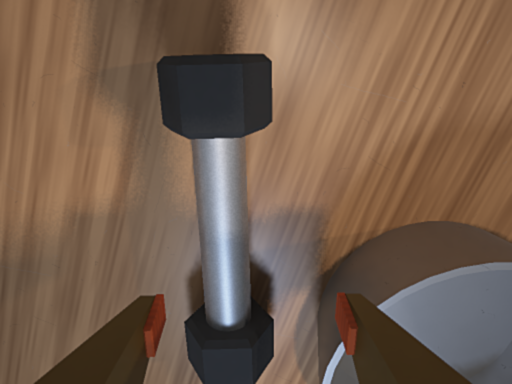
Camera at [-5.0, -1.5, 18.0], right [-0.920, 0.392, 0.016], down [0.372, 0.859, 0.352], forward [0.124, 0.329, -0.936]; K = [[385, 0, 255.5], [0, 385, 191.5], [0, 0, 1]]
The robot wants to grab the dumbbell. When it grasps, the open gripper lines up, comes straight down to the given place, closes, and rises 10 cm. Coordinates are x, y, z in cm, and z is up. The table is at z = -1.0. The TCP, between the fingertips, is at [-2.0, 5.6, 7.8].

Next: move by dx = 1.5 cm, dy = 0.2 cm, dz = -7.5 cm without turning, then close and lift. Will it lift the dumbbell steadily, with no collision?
Yes.

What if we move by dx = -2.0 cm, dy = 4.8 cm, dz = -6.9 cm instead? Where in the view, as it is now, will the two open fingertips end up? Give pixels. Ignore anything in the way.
[269, 279] and [372, 278]

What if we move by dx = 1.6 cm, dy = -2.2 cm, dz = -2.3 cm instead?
[110, 234] and [261, 233]

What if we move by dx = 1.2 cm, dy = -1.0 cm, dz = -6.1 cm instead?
[158, 214] and [275, 213]

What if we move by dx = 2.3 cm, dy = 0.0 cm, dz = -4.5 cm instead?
[139, 258] and [264, 257]
